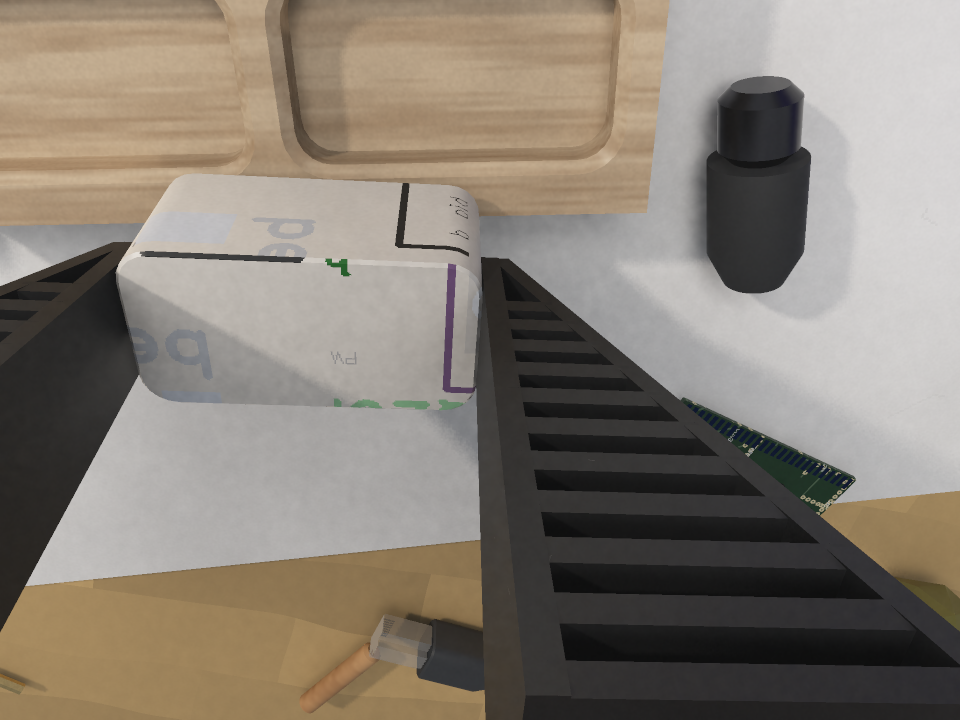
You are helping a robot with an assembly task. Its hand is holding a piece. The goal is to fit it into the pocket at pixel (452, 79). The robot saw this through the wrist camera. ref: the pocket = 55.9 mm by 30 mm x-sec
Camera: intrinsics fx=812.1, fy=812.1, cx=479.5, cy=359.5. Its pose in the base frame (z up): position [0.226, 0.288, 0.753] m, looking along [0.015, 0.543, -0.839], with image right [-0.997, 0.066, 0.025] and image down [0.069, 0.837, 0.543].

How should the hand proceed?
Tilt the piece's rear end 4° toward the viewer, pivoting on its leading end. Roll it 4° anticlockwise, as seen from its rear end. Shift the piece 15.3 mm to the right and 34.8 mm toward the viewer. Then push it straight in.
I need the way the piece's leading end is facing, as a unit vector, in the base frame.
[-0.01, -0.08, -1.00]
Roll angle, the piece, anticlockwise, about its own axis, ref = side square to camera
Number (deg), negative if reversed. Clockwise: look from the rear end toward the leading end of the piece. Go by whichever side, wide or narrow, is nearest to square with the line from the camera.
15
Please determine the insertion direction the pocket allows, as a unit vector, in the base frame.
[0.00, 0.00, -1.00]
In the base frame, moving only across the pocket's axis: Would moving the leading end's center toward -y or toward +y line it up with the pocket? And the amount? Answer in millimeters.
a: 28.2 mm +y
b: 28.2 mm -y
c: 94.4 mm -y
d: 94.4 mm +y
b
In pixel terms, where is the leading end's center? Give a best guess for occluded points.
(327, 250)
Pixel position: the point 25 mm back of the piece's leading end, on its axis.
(307, 328)
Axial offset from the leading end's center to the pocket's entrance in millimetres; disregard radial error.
Unclear from nearly end-on: probably 0 to 13 mm. A side view would settle it.
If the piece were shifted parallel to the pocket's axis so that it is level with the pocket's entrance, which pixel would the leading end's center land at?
(329, 244)
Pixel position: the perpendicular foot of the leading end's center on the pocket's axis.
(452, 84)
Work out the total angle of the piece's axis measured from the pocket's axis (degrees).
4°
